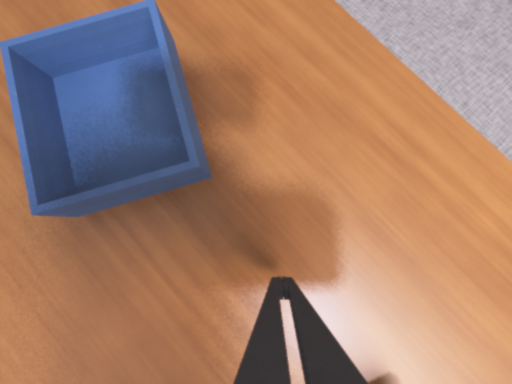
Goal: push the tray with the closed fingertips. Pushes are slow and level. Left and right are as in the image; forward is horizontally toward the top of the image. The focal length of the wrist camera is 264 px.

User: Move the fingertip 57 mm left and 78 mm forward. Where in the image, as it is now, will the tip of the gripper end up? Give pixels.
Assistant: [183, 144]

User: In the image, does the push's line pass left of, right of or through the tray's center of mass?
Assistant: Right of it

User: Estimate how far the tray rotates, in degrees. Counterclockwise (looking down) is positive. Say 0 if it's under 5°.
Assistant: 11
